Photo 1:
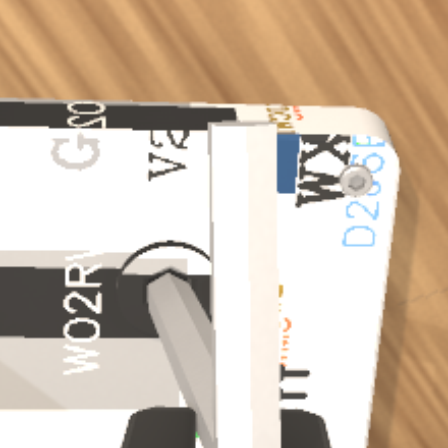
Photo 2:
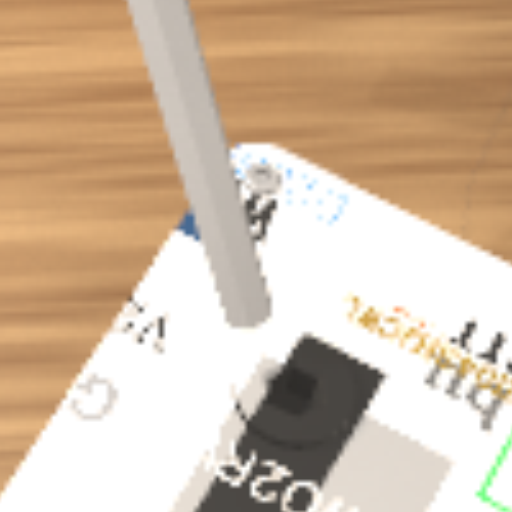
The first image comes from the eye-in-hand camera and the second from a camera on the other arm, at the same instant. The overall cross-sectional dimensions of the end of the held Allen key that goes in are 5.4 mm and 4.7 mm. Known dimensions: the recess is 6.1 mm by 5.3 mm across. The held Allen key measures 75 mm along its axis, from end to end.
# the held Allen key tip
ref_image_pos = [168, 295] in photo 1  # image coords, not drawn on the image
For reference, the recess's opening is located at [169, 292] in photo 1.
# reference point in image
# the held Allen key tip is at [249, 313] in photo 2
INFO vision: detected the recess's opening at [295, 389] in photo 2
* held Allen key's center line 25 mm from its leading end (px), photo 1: [188, 338]
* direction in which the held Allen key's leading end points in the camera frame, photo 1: [-0.17, -0.15, 0.98]
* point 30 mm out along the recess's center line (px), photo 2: [343, 252]
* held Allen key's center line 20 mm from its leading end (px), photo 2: [211, 185]
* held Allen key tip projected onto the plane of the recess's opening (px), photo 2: [233, 366]
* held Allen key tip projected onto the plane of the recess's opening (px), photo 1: [163, 242]
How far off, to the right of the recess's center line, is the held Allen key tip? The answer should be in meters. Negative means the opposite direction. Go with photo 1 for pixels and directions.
-0.0002
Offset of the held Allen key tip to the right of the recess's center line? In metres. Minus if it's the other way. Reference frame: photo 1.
-0.0002
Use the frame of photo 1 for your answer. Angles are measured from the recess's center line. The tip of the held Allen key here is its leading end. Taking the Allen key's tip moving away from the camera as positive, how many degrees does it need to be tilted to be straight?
-20.4°
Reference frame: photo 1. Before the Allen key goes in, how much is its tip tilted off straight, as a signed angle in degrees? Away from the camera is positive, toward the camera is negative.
+20.4°
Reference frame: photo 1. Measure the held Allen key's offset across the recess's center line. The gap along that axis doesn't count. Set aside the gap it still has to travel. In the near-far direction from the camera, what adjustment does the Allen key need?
Move it farther from the camera.
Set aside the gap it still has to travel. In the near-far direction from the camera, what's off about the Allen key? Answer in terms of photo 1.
It's too near the camera.
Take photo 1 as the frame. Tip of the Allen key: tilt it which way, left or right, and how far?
3.7° to the right
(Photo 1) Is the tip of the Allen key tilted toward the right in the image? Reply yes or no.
no
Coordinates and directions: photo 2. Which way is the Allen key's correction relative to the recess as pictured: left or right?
Right
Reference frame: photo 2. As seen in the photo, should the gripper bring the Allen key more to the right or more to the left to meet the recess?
It should bring it more to the right.
